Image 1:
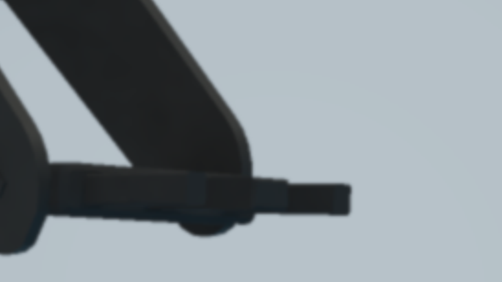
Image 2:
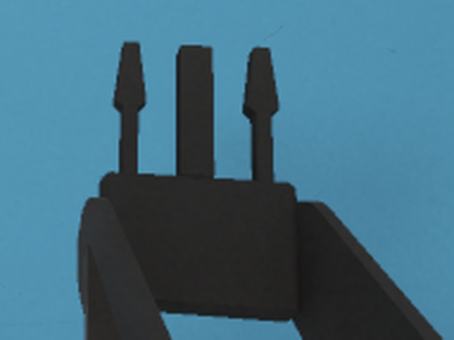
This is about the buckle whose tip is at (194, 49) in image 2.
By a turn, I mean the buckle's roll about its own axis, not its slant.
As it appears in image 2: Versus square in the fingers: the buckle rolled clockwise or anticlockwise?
Anticlockwise
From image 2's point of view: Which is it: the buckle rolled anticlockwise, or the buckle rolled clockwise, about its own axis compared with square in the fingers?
Anticlockwise
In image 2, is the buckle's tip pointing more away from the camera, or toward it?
Away
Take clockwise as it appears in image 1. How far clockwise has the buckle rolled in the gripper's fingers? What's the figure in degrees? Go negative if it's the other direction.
6
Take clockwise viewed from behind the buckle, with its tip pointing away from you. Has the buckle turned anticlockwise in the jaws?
Yes
